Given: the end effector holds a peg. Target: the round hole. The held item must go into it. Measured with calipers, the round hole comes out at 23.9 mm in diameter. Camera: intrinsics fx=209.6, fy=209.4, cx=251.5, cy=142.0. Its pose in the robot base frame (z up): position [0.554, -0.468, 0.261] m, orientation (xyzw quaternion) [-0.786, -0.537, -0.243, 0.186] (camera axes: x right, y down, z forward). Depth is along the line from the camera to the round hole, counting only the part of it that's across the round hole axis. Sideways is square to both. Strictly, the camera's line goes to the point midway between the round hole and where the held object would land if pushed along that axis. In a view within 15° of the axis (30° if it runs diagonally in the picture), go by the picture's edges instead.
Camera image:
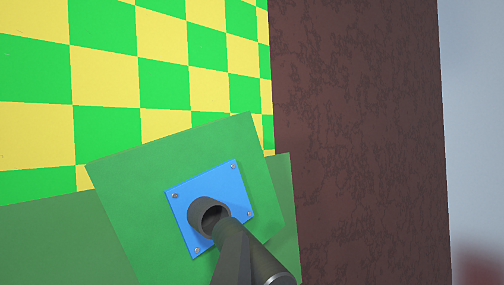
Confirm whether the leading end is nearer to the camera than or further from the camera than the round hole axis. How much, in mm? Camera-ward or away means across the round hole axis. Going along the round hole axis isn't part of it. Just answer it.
1 mm nearer

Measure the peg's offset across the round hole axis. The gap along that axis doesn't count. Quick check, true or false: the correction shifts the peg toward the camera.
False

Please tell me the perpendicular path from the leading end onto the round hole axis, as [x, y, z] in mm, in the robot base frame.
[0.1, 2.7, 0.0]

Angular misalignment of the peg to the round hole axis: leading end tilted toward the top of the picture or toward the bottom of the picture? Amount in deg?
10 degrees up

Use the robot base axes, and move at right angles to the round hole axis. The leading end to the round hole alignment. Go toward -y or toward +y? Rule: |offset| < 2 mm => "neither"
+y

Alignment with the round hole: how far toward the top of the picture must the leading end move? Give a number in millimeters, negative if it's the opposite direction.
2

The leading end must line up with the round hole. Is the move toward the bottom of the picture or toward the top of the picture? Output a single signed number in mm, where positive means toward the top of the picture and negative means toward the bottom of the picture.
2

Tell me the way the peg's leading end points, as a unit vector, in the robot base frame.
[-0.06, 0.17, -0.98]

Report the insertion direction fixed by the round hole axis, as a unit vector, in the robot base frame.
[0.00, 0.00, -1.00]

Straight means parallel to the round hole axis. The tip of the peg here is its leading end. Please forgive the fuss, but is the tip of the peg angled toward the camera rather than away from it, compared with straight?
No

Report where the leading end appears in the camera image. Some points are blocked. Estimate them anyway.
(226, 231)

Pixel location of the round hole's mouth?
(215, 220)

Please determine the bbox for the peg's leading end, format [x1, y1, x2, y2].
[212, 217, 239, 245]

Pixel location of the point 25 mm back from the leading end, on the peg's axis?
(241, 250)

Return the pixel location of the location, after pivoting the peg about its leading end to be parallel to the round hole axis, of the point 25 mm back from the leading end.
(246, 244)

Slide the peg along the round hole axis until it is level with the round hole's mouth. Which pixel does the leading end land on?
(212, 222)
